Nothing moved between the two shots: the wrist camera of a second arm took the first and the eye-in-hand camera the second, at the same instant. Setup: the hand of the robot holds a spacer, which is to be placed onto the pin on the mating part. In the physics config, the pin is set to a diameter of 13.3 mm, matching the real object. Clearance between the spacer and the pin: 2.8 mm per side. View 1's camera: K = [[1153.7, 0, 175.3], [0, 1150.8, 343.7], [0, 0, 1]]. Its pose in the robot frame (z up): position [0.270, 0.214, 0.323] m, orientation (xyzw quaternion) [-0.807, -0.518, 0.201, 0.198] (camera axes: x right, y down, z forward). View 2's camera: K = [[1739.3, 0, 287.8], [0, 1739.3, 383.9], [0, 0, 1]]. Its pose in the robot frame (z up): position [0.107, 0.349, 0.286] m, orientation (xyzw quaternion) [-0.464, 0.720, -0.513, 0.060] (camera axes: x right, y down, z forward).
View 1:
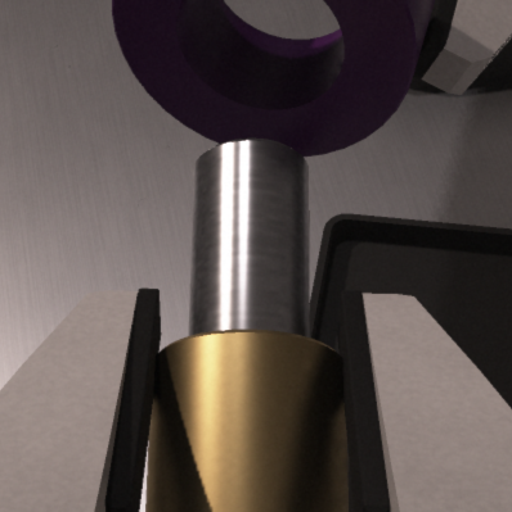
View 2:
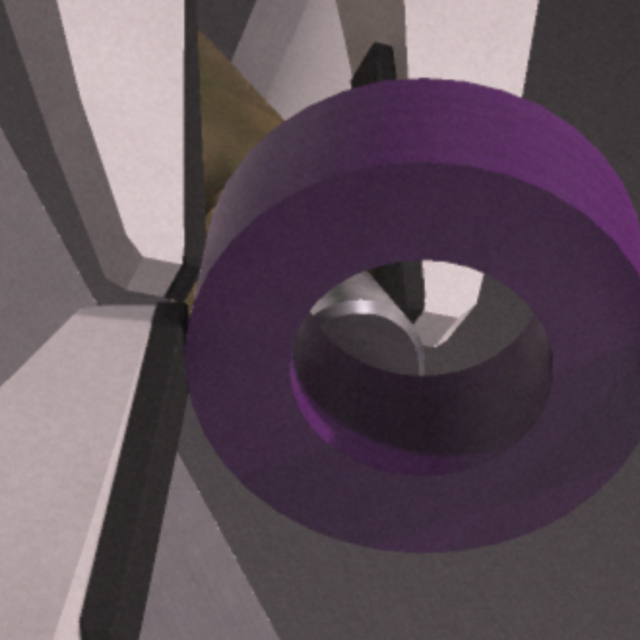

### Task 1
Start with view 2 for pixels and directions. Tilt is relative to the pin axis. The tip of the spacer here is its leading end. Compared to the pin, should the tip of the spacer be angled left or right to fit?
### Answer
Left.
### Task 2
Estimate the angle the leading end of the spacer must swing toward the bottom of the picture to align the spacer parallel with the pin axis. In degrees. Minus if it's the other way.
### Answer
11
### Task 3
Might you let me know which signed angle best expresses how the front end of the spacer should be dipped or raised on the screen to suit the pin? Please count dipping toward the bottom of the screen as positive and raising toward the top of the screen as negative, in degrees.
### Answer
+11°
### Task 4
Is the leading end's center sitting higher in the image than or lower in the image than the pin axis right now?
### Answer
higher
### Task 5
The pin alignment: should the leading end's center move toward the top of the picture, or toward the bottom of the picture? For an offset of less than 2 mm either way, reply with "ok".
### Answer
down
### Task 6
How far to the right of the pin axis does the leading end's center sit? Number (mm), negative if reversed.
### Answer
2.9
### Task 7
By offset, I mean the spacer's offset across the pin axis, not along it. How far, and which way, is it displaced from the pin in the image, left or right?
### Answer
2.9 mm right
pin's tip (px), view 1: (251, 164)
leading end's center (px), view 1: (258, 41)
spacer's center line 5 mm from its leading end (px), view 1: (270, 14)
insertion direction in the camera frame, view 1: [-0.04, 0.93, -0.36]
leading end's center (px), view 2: (422, 276)
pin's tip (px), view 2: (353, 376)
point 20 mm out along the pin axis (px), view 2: (431, 484)
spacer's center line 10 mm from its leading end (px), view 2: (421, 348)
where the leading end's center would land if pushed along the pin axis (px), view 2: (389, 241)
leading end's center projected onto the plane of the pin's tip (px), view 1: (258, 106)
